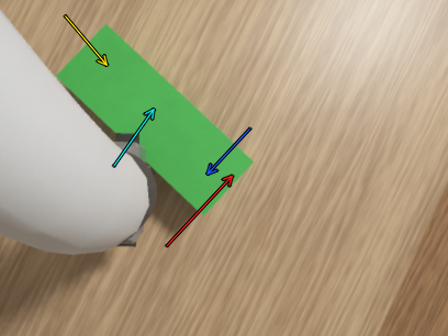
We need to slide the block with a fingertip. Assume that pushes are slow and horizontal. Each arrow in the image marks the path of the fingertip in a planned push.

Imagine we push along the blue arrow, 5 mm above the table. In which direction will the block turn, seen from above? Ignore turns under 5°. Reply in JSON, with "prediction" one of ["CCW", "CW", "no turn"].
{"prediction": "CW"}
